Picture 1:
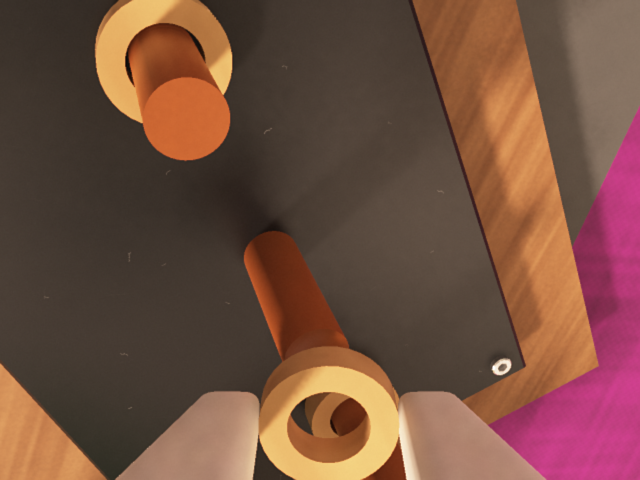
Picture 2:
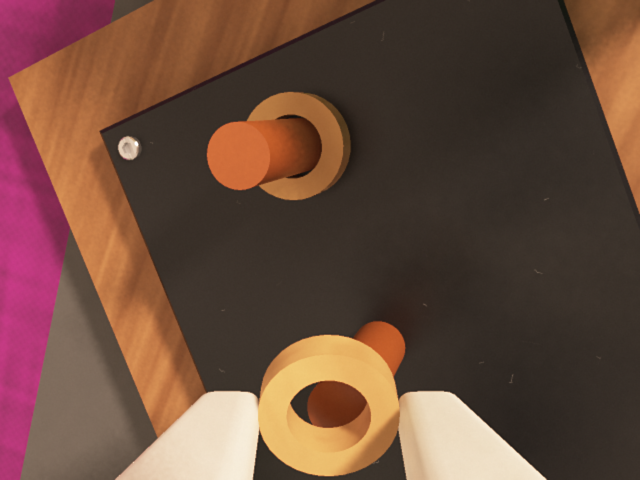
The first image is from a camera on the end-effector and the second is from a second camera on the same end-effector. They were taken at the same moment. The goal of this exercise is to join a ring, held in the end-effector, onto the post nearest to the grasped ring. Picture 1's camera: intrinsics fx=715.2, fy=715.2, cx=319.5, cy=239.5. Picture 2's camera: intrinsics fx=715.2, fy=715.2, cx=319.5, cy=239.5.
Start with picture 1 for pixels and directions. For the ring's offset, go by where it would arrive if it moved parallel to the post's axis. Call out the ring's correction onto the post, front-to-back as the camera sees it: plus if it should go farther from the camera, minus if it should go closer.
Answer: -4 mm

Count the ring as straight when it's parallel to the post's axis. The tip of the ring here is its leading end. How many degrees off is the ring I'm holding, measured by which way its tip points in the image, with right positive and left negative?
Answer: 12°

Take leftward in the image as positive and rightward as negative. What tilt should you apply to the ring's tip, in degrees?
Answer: 12°

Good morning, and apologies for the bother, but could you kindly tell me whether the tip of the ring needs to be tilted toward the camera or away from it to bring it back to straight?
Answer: Toward

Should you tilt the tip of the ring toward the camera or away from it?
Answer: toward

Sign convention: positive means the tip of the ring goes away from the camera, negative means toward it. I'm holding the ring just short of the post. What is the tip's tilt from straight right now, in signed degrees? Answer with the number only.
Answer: 14
